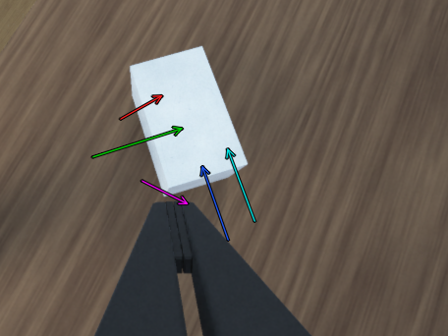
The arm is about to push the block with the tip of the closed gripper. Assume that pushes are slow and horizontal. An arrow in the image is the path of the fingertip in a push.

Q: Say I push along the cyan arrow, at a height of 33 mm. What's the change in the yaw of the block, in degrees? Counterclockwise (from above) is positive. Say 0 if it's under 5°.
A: 8
